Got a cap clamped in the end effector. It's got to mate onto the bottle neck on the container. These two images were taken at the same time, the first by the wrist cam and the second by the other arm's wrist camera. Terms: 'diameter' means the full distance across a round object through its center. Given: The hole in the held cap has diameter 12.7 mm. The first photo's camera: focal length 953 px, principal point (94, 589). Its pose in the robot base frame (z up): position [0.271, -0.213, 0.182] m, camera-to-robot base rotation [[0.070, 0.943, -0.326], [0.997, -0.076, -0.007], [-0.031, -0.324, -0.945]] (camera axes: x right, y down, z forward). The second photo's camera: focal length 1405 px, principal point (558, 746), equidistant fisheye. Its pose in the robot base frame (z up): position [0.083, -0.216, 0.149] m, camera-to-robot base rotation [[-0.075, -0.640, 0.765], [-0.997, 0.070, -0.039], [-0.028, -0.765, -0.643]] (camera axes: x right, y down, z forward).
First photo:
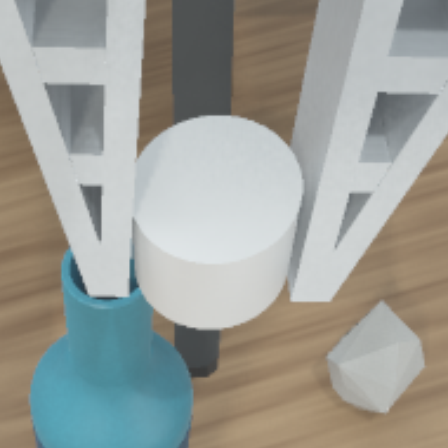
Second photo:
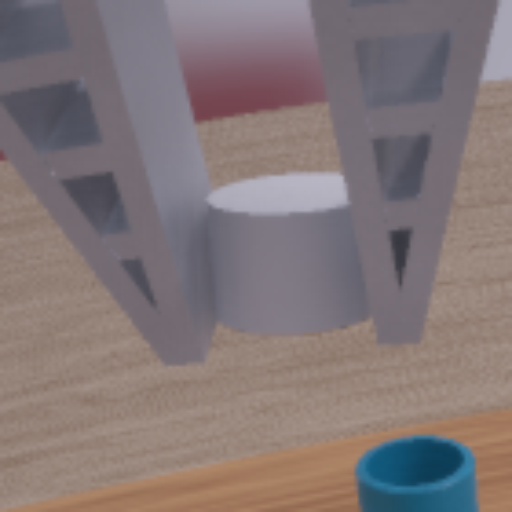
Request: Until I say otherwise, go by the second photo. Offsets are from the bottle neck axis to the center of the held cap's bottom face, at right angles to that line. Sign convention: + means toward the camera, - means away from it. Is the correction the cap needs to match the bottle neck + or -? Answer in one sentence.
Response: The correction is +.

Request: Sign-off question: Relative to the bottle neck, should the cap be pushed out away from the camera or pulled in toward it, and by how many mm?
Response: In toward the camera, 10.6 mm

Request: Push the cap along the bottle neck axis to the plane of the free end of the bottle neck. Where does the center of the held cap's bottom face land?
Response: (313, 423)

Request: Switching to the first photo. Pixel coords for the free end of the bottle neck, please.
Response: (107, 267)

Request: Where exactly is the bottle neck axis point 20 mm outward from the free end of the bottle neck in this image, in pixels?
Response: (104, 137)

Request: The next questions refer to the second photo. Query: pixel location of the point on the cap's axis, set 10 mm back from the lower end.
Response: (293, 209)

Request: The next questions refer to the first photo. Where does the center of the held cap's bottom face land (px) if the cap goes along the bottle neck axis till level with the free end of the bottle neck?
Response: (202, 330)

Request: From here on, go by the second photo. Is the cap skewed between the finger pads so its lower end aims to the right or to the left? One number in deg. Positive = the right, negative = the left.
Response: -6

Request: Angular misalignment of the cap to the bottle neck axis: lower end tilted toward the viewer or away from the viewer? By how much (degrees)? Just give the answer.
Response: 3° toward

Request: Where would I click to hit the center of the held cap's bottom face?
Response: (298, 310)

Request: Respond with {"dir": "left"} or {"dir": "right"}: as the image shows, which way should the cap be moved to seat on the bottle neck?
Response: {"dir": "right"}

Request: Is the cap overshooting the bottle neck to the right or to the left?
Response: left

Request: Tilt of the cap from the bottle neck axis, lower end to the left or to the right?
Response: Left

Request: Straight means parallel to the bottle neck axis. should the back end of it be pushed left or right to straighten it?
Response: left

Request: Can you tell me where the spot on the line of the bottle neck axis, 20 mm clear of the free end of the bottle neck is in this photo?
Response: (396, 259)

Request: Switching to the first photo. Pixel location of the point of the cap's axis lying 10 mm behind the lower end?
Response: (214, 199)

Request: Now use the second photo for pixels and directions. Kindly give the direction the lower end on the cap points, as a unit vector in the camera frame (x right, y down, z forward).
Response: [-0.03, 0.81, 0.59]

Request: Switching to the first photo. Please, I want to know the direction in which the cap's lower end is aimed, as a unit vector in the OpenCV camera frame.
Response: [0.09, 0.26, 0.96]

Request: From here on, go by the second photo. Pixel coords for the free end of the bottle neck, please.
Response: (414, 462)

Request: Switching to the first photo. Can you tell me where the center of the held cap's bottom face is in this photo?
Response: (211, 262)

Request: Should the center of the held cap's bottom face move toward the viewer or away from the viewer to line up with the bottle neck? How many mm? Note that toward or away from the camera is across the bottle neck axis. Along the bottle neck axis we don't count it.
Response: 8.3 mm away

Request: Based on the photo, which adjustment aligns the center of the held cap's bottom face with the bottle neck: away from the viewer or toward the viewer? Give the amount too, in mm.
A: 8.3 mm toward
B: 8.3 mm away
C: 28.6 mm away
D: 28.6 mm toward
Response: B

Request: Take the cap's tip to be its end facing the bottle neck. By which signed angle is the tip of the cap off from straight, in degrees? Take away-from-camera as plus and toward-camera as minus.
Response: +4°

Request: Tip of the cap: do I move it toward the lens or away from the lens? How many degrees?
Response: Toward the lens, 4°

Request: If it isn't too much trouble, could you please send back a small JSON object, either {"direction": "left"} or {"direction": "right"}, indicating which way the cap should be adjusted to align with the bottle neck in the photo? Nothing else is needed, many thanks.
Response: {"direction": "left"}

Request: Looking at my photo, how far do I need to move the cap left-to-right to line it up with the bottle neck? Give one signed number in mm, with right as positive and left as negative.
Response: -11.4 mm
